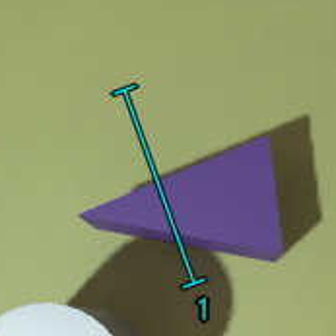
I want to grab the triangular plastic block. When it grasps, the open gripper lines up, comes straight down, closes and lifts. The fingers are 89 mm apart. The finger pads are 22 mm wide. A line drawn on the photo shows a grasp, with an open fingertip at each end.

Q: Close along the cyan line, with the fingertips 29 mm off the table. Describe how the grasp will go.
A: It's held firmly, and lifts cleanly.
